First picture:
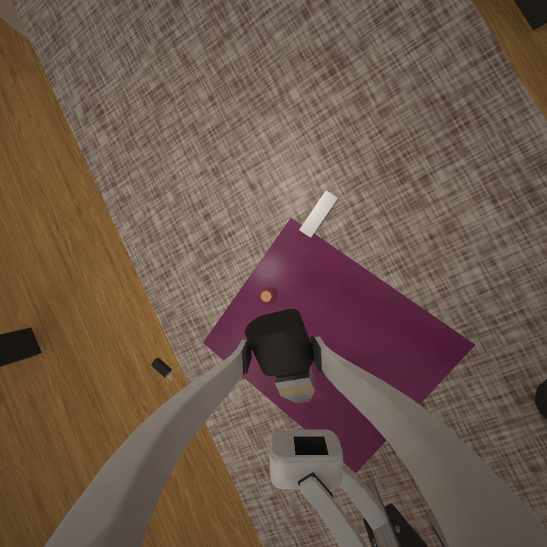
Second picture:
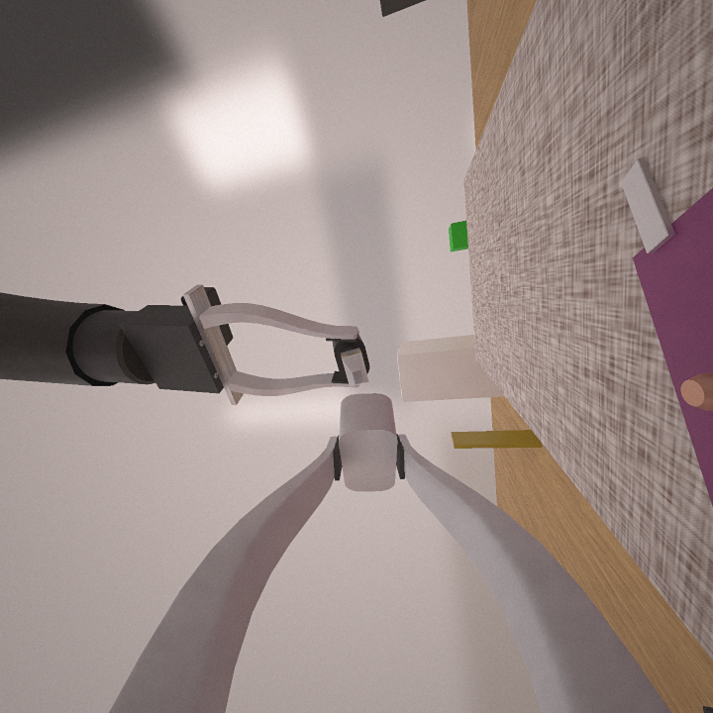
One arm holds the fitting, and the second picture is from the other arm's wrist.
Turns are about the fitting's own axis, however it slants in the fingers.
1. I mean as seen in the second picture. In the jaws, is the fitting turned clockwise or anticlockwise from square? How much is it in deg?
8.6 degrees anticlockwise
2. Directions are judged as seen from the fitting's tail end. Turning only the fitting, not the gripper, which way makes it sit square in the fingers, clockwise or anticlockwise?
anticlockwise
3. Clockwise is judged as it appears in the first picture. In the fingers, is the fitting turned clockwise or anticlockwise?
clockwise
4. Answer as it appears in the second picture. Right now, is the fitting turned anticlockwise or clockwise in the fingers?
anticlockwise
